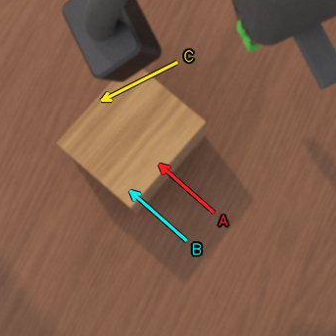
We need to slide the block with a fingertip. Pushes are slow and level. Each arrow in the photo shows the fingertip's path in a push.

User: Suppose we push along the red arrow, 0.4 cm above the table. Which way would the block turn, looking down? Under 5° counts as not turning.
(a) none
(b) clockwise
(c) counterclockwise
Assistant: a
